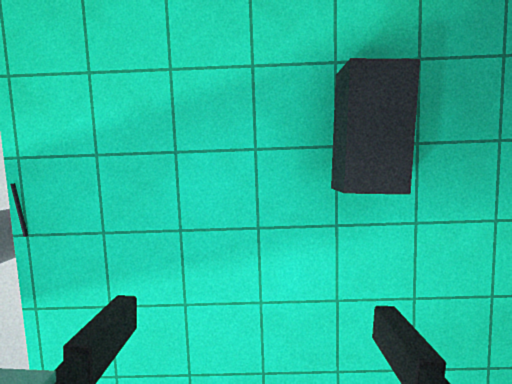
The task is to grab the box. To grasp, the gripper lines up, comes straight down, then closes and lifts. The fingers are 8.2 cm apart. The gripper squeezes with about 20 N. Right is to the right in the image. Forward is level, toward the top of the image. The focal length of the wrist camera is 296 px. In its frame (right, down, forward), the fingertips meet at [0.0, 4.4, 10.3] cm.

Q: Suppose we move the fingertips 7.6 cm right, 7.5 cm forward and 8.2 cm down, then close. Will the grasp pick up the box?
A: No.

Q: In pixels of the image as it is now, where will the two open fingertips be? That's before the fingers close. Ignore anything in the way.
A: [315, 123] and [454, 127]
